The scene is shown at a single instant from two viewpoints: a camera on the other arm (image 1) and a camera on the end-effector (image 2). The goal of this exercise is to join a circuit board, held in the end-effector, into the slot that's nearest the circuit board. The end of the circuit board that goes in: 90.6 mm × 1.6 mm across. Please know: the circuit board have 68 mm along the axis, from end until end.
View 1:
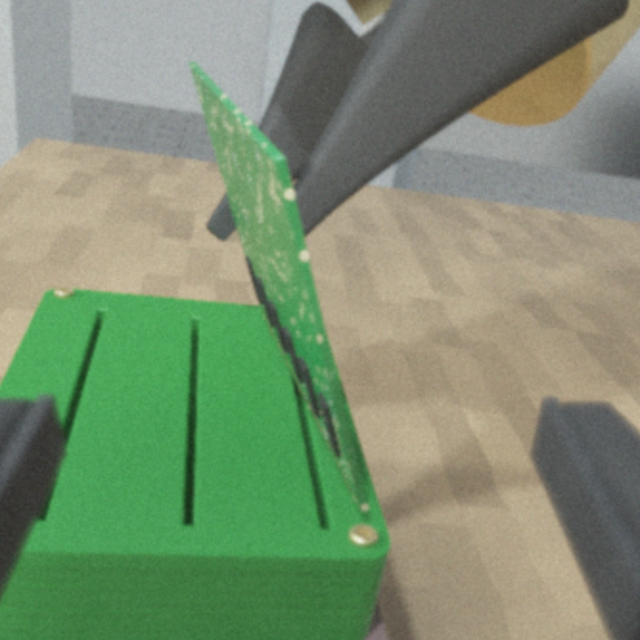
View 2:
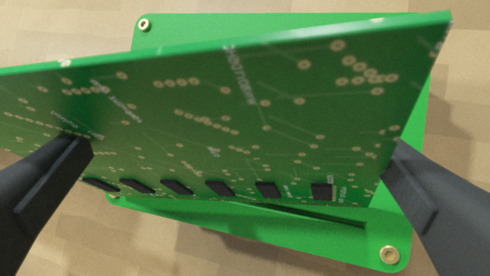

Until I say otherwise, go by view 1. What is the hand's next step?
Tilt the circuit board's tail end 20 degrees to the right and 7 degrees further from the camera, pivoting on its leading end. Turn it 9 degrees clockwise, as seen from its tail end. Then push it straight in.

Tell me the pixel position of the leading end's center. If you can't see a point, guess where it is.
[303, 391]

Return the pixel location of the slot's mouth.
[301, 404]

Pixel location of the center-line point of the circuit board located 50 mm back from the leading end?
[249, 190]

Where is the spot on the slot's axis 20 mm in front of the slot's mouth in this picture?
[313, 330]

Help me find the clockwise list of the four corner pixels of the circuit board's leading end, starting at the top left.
[262, 315], [268, 314], [364, 502], [357, 505]

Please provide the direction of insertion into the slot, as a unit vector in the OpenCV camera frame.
[-0.16, 0.85, 0.50]

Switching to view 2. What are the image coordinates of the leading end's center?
[224, 199]

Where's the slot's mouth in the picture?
[228, 198]

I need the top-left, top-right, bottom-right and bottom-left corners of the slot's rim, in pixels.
[128, 174], [359, 221], [359, 228], [127, 179]

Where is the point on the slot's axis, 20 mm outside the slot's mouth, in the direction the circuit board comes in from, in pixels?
[204, 205]

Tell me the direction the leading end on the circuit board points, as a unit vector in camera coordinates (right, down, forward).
[0.26, 0.46, 0.85]

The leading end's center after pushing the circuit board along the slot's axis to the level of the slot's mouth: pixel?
[228, 197]

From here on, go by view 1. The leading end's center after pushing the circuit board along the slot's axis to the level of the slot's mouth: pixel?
[301, 404]

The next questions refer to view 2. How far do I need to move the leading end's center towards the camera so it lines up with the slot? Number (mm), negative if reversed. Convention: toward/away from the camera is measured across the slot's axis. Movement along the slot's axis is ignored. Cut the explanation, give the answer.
0.1
